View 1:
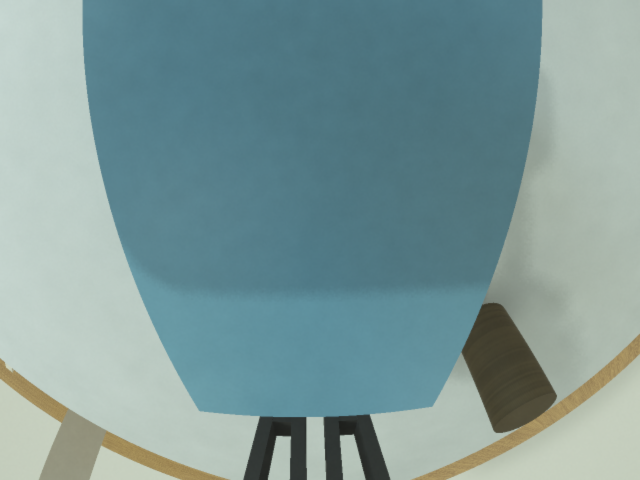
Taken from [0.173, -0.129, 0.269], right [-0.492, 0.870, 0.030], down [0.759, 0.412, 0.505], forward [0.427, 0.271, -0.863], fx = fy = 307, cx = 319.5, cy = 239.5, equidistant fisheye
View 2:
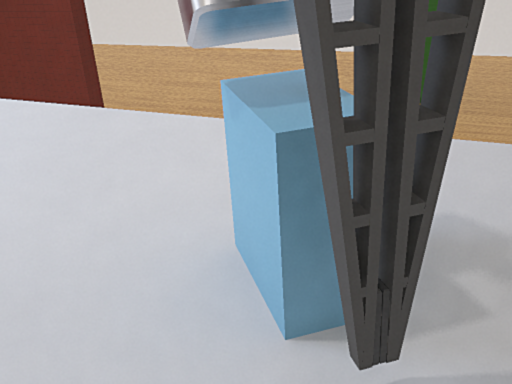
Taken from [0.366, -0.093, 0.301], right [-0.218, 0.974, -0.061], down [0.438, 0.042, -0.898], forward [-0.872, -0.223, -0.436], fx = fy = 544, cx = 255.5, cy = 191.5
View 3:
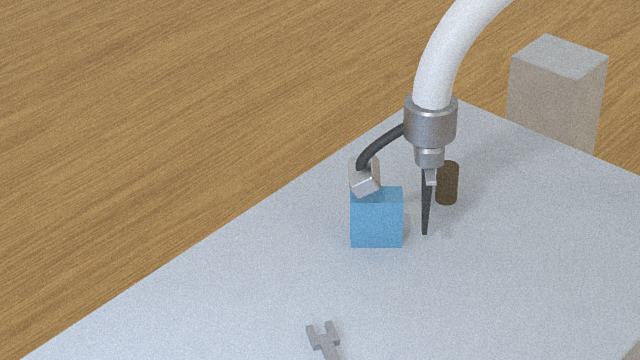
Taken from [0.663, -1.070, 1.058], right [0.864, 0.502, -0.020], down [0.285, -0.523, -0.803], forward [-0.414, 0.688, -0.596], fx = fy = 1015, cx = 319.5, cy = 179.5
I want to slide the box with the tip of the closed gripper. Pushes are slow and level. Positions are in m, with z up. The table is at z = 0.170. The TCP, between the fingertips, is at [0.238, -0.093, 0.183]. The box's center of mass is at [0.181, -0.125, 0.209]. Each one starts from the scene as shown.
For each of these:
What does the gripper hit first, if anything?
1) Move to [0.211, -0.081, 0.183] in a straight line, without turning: Nothing
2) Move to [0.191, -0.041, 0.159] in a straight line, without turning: The table
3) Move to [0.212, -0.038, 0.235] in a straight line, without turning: Nothing
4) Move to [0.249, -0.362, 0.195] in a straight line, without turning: Nothing
